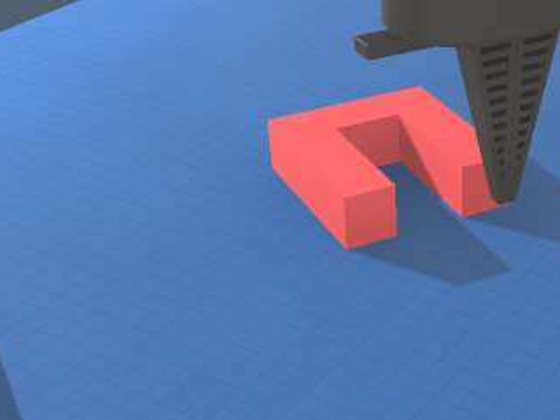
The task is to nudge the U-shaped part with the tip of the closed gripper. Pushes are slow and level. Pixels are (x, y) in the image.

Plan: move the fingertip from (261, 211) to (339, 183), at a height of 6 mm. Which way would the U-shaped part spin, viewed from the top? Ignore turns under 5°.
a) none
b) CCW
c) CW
a
